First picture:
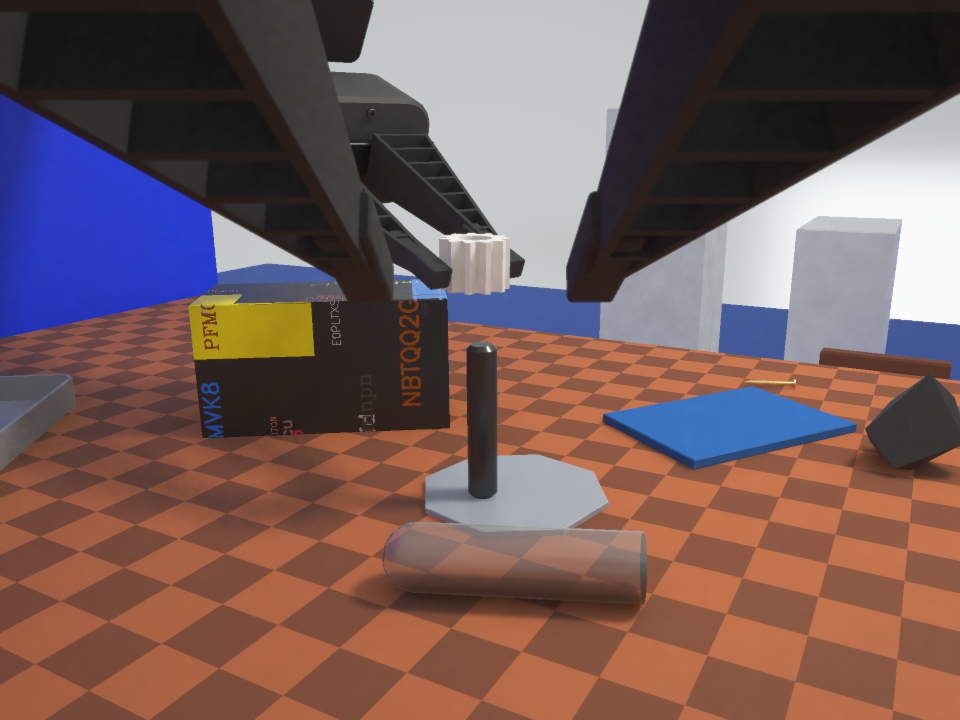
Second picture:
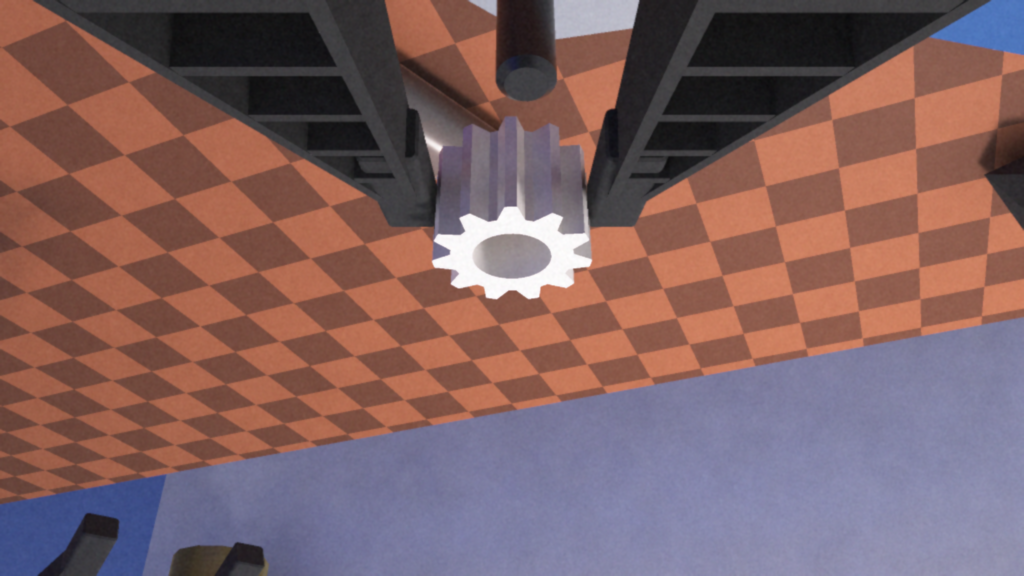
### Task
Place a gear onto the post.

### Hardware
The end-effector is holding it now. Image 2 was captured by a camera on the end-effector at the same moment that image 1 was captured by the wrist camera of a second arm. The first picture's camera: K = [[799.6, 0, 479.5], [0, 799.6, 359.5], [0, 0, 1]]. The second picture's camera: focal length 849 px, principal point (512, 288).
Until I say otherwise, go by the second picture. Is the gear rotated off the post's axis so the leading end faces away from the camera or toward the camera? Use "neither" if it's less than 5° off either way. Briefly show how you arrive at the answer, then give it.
Leading end at (511, 169)
20 mm back along its center line: (511, 253)
If it were straight, that would be at (511, 251)
The difference has a component of 1.7 px away from the camera
At about 3.25 px/mm, that's 1.7 / 3.25 = 0.5 mm
Its tail end leans asin(0.5 / 20) = 1° that way, so its leading end points toward the camera
So: neither

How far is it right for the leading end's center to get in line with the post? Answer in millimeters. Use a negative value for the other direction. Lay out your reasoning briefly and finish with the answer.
Leading end at (511, 169), post at (526, 84)
Gap along the axis ≈ 24.9 mm
Pushed straight on, it lands at (511, 82)
Its miss has a component of 14.6 px left
Scale that way ≈ 4.68 px/mm
Offset = 14.6 / 4.68 = 3.1 mm
So: +3.1

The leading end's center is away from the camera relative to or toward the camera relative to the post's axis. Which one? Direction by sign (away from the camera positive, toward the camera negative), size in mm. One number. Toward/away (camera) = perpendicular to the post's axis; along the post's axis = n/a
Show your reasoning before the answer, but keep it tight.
The second picture: leading end at (511, 169), post at (526, 84)
The first picture: leading end at (474, 287), post at (481, 344)
Let g be the gap along the axis, d the offset away from the second picture's camera, and s the offset to the right in the second picture
s ≈ -3.1 mm
In the second picture it looks 16.2 mm out along the axis: 0.67 g + 0.74 d + 0.01 s = 16.2
In the first picture it looks 23.8 mm out along the axis: 0.97 g - 0.19 d + 0.16 s = 23.8
Solving: g = 24.9 mm, d = -0.6 mm
So: -0.6
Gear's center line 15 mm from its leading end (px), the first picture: (474, 252)
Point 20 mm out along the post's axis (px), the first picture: (481, 298)
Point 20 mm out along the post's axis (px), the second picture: (527, 153)
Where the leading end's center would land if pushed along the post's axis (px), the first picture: (474, 345)
